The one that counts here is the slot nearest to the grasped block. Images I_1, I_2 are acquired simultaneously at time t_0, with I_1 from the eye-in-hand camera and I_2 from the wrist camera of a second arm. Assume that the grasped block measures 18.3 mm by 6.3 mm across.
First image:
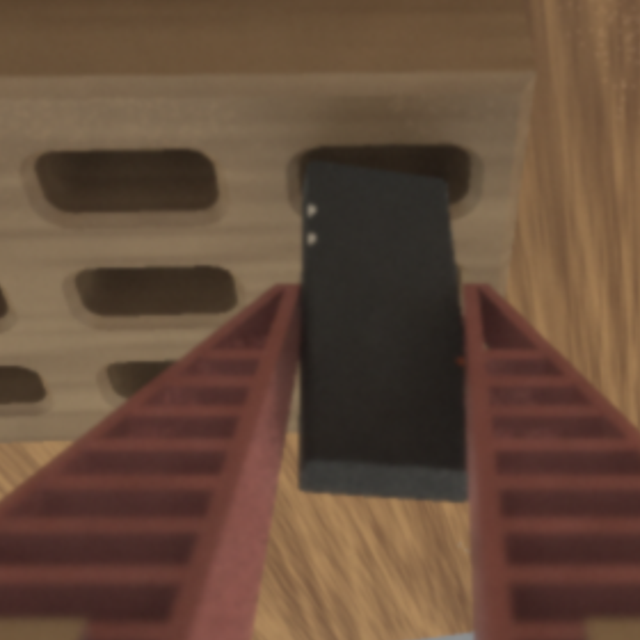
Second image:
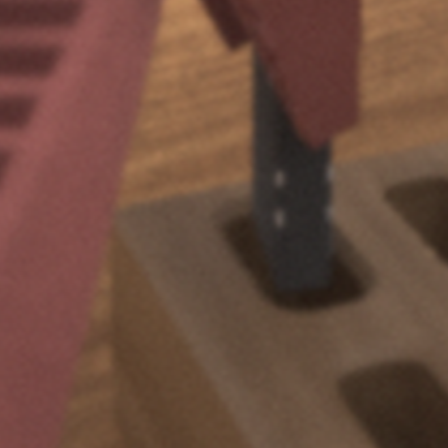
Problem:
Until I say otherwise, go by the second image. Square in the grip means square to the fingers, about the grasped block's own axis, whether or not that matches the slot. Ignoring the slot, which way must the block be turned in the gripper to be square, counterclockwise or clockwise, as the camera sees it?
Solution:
It must be turned counterclockwise in the gripper.

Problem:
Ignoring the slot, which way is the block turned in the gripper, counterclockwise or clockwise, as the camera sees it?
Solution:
It's turned clockwise in the gripper.

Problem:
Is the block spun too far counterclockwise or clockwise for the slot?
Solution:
Clockwise

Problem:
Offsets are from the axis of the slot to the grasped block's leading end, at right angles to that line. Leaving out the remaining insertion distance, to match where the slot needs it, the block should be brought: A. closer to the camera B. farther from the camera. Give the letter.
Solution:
B

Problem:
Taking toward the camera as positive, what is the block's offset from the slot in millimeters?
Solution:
1.7 mm
